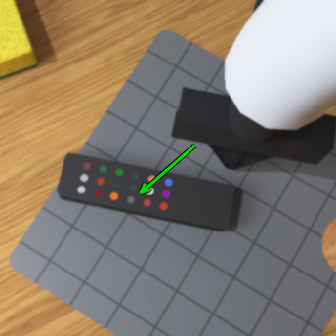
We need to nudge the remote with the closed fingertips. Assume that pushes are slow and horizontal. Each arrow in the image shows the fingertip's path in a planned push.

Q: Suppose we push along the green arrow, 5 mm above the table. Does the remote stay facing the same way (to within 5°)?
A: Yes.
